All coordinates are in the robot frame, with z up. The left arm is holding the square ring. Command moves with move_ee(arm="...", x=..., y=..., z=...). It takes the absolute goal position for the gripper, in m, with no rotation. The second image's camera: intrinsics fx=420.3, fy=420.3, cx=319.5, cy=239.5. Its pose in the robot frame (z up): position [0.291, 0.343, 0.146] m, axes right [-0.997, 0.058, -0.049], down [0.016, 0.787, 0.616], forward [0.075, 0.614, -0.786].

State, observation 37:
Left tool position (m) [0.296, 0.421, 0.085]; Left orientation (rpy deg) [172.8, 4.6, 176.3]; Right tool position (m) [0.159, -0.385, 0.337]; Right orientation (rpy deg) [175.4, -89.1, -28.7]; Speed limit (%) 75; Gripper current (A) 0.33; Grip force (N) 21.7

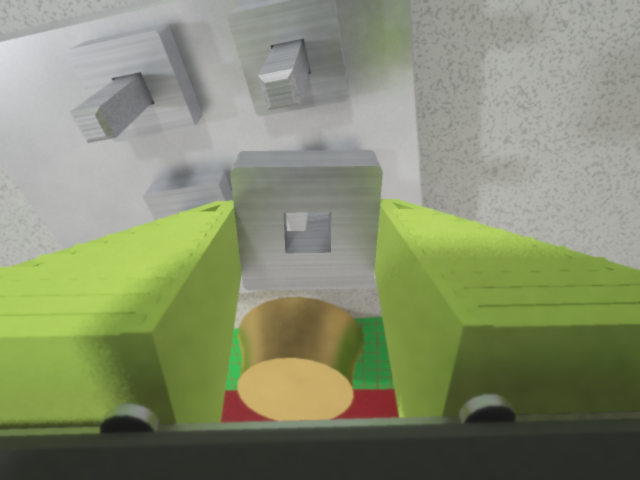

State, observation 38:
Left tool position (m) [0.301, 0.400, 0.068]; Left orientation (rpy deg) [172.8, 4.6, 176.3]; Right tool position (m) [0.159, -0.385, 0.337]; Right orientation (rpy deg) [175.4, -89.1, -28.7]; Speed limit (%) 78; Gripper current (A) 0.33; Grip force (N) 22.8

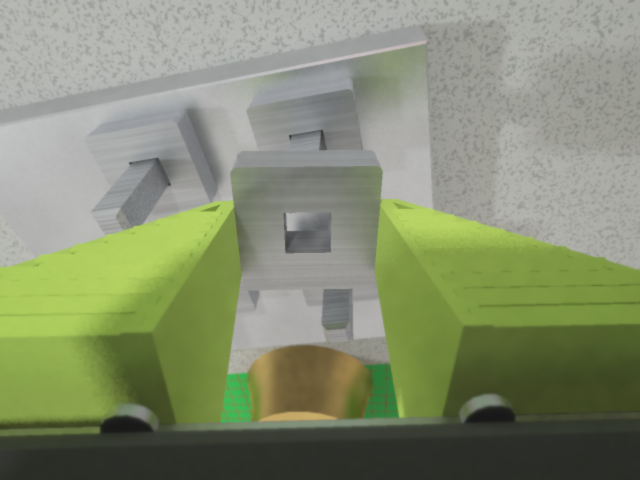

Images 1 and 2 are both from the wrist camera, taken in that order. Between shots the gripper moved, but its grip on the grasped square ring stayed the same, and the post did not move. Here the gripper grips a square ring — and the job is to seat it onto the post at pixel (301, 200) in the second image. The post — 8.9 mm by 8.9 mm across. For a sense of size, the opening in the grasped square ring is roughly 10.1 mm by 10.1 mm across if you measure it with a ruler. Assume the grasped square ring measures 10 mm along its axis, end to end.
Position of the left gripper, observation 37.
[0.296, 0.421, 0.085]

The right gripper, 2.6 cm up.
move_ee(arm="right", x=0.159, y=-0.385, z=0.363)
